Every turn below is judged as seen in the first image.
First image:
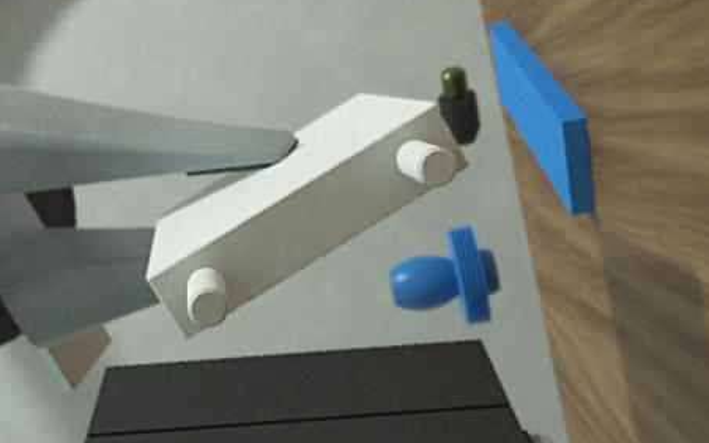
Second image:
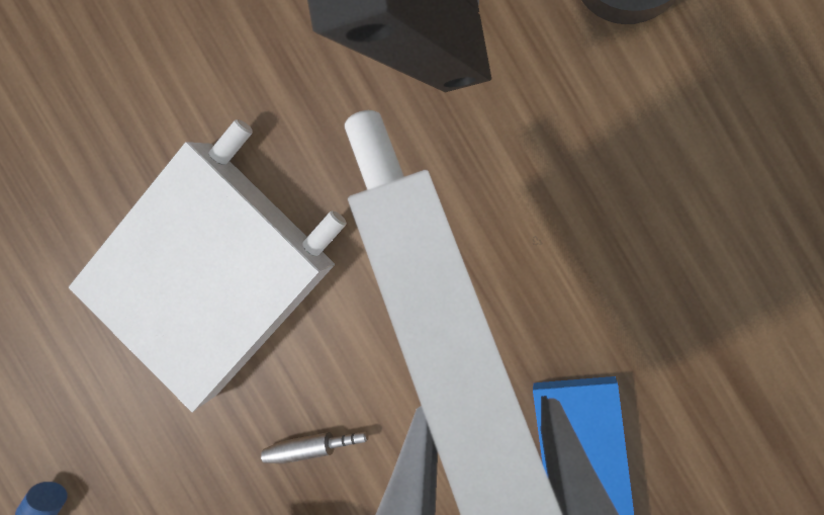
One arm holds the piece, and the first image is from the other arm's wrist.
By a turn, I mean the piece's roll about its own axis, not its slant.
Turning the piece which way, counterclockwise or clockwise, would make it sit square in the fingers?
clockwise
